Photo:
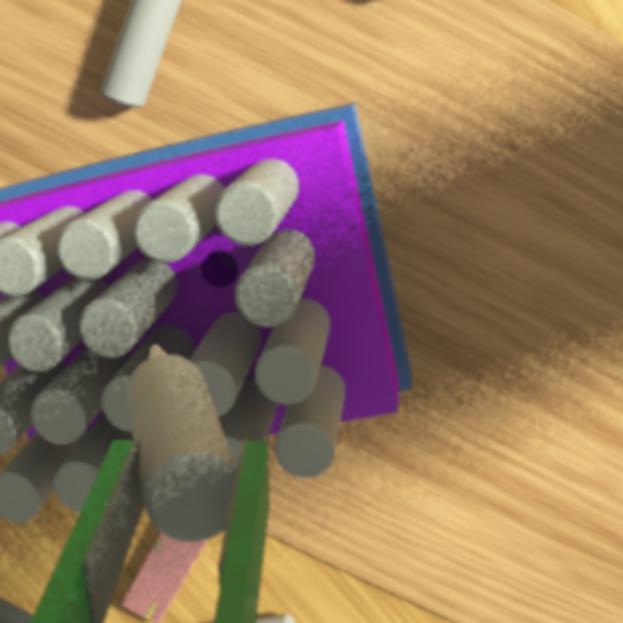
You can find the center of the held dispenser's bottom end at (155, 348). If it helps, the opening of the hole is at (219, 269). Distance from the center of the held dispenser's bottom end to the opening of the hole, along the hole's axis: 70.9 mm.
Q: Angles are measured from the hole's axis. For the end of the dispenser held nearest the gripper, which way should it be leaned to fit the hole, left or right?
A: left

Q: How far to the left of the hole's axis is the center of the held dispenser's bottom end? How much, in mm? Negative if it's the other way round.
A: 0.7
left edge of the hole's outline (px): (200, 269)
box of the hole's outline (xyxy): [200, 250, 238, 288]
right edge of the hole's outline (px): (238, 269)
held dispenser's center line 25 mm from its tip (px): (166, 391)
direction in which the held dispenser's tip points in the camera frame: [-0.25, -0.31, 0.92]
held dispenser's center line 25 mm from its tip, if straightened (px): (123, 390)
